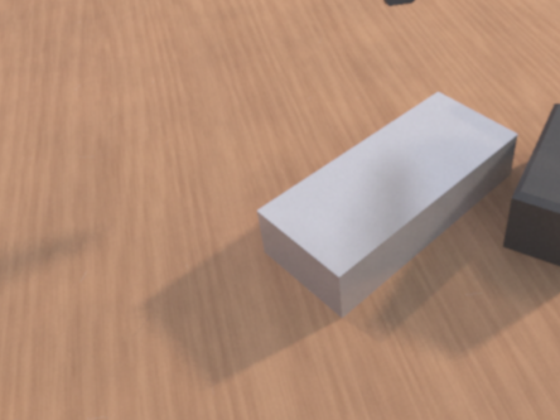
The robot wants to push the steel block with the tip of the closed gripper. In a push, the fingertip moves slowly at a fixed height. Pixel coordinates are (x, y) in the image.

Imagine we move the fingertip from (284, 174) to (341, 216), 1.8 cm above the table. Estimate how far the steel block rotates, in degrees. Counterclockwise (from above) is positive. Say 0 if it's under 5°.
23
